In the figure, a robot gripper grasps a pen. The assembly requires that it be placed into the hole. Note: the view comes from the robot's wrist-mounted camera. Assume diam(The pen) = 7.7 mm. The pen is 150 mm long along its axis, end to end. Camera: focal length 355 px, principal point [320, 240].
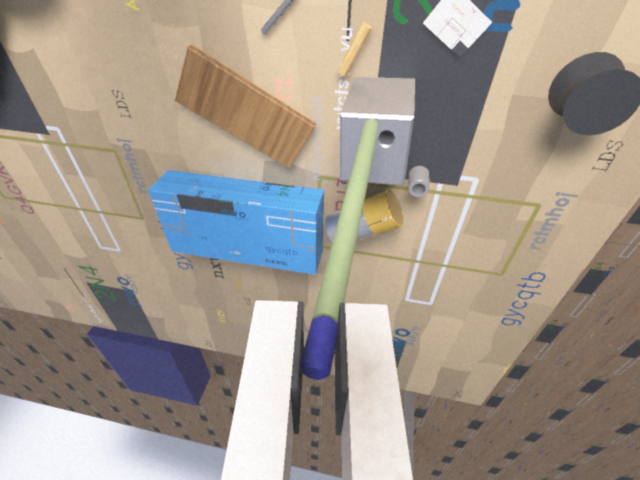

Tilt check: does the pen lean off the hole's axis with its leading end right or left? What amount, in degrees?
0°
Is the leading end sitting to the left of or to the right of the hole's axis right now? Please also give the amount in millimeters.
9 mm left
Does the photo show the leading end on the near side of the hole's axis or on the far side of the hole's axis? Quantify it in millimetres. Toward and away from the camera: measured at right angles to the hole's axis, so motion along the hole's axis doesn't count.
15 mm to the near side
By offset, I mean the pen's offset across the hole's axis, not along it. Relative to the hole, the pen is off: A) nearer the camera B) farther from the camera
A
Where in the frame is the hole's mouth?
[386, 138]
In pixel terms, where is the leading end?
[373, 118]
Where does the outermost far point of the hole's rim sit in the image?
[384, 145]
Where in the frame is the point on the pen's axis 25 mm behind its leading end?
[368, 138]
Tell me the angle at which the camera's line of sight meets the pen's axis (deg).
23
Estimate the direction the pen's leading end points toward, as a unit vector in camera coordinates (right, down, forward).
[0.20, -0.66, 0.72]
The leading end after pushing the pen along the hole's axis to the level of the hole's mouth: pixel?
[374, 111]
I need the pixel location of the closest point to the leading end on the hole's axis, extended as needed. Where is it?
[385, 145]
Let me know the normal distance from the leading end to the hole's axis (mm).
18
